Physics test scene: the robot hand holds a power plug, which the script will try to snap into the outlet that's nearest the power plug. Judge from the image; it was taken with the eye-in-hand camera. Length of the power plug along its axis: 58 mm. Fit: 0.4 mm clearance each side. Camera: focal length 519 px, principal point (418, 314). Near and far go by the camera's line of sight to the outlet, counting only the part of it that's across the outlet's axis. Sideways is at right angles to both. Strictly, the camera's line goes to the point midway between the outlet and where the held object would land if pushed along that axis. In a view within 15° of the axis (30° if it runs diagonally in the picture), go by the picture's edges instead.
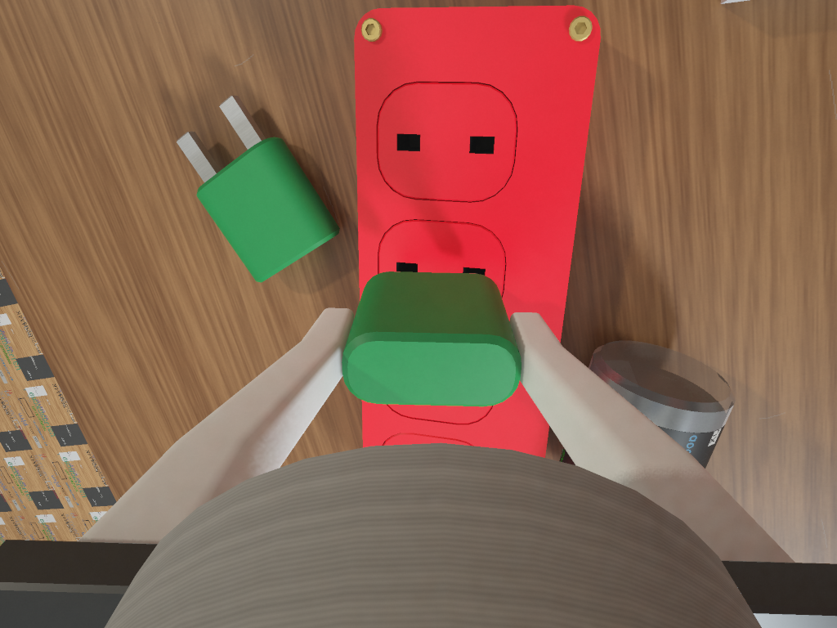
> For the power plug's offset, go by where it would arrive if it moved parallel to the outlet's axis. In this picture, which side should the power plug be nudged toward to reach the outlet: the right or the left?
It should be nudged toward the right.
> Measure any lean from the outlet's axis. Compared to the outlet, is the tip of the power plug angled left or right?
Left.
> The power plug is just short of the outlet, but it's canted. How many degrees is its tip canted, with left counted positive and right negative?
+11°
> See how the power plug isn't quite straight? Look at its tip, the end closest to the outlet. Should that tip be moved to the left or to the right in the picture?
Right
